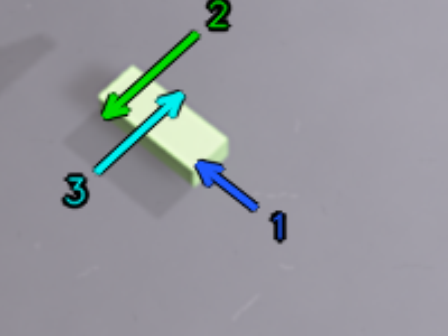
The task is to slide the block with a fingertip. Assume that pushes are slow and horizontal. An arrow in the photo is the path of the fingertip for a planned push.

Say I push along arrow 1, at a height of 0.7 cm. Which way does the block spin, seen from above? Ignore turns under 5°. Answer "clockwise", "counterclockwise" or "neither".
neither
